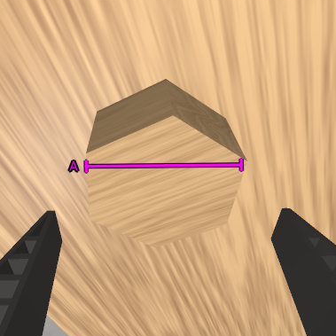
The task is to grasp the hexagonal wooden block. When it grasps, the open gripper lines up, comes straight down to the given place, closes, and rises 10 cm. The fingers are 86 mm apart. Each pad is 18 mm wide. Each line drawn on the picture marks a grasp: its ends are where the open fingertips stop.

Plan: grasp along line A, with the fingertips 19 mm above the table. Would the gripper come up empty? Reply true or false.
false
